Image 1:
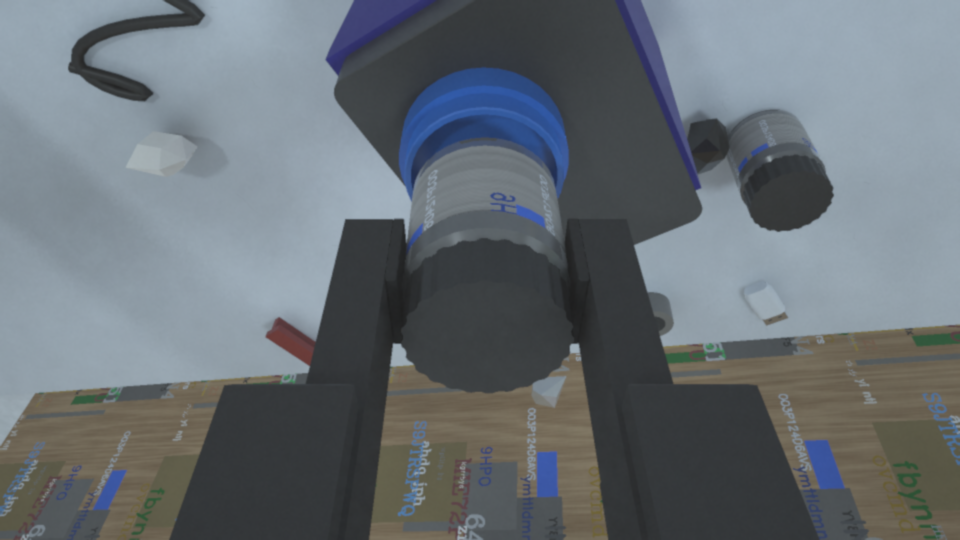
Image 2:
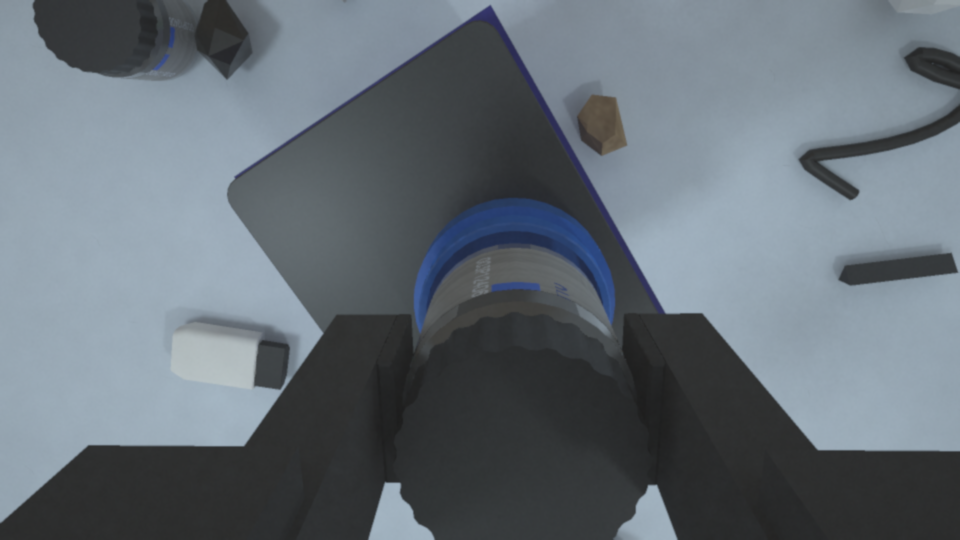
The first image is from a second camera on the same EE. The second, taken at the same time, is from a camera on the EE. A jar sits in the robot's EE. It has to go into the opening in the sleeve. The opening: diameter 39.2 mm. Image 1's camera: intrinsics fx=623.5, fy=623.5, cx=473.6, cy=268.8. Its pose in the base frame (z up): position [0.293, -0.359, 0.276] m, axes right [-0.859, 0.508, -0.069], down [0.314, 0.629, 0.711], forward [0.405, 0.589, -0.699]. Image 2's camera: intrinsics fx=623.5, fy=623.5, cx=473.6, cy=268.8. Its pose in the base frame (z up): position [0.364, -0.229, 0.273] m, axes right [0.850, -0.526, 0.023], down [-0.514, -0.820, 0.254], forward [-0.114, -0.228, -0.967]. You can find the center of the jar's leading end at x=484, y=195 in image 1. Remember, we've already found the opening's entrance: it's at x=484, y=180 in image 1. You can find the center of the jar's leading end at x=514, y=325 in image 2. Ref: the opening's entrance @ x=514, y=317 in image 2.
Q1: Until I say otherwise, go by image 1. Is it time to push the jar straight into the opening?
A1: Yes. It's lined up and straight, so slide it straight in.
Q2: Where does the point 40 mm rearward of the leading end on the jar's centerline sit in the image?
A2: x=486, y=306
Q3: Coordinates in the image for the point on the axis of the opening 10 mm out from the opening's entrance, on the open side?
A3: x=484, y=203
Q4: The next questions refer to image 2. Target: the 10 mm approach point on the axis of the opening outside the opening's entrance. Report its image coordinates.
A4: x=515, y=334
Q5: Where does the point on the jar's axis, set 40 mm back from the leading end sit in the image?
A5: x=519, y=425
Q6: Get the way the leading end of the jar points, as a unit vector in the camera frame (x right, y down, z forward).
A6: [0.05, -0.29, 0.95]
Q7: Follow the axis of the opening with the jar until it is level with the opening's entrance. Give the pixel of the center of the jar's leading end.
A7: x=514, y=314
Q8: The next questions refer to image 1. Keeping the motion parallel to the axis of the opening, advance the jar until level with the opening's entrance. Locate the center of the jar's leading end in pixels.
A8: x=484, y=181
